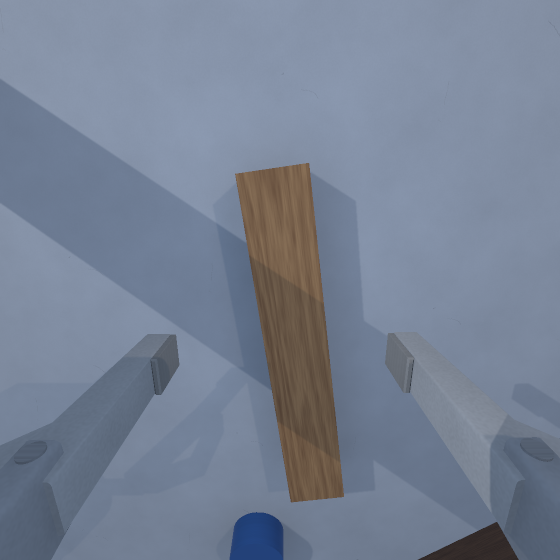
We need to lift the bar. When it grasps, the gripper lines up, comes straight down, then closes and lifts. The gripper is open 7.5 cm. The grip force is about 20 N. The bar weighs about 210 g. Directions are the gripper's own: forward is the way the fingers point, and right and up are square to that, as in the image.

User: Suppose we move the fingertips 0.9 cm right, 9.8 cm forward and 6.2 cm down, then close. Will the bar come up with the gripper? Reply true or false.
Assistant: true

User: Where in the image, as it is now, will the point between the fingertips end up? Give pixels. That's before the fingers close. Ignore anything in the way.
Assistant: (293, 358)

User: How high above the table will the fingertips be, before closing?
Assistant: 2.1 cm

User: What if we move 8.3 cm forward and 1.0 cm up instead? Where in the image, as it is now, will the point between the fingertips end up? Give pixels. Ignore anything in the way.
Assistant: (281, 269)

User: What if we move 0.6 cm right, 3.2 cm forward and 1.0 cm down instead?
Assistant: (294, 333)
